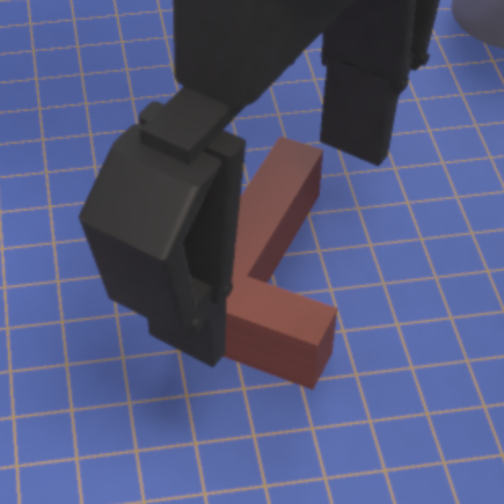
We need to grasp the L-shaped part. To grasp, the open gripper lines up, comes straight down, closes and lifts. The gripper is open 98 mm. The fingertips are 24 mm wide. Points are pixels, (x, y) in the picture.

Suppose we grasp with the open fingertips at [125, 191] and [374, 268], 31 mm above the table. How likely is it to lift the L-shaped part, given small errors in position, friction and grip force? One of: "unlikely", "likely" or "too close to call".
unlikely
